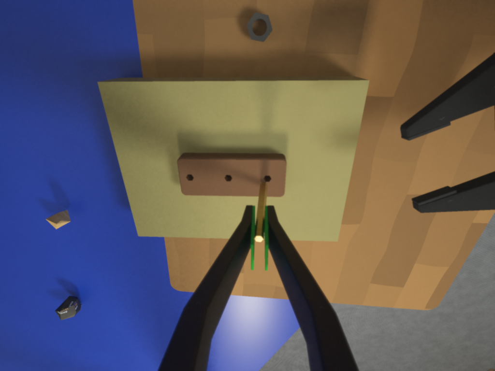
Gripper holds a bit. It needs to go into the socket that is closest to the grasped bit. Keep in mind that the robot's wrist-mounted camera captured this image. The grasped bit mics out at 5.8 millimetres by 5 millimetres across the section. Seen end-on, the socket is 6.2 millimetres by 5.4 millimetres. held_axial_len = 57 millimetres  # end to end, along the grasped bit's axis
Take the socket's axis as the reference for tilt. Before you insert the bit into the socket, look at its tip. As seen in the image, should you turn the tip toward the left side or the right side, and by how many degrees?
The left side, 3 degrees
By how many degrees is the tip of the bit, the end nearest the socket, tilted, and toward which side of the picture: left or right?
3° to the right
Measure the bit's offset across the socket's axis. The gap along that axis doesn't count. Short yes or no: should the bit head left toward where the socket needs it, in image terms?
No
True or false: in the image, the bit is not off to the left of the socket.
False
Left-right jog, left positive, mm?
-2.7 mm
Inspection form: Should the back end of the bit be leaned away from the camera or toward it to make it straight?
The back end should be leaned 6° toward the camera.
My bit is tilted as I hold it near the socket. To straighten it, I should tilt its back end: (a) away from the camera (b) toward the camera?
b
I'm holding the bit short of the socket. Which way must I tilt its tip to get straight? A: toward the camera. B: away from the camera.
B
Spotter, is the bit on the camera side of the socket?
No
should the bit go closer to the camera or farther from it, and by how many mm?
closer to the camera, 4.1 mm
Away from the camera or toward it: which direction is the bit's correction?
Toward the camera.
